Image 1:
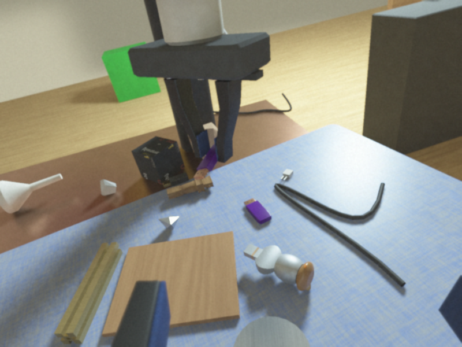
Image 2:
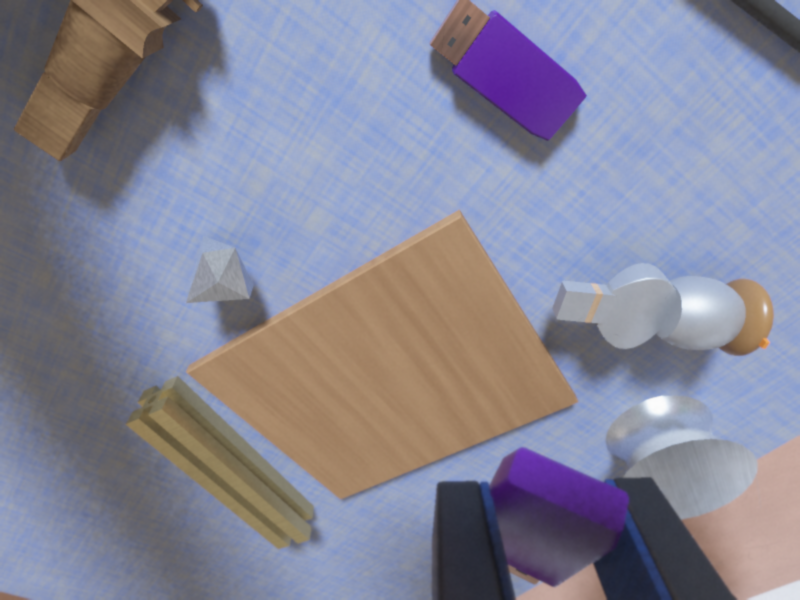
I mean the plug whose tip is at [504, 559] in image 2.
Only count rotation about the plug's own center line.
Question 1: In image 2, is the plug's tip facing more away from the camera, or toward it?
Away
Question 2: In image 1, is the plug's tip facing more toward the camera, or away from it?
Toward
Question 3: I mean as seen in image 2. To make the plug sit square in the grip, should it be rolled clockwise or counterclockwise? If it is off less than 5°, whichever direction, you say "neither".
Counterclockwise
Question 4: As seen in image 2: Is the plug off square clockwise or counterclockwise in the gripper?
Clockwise
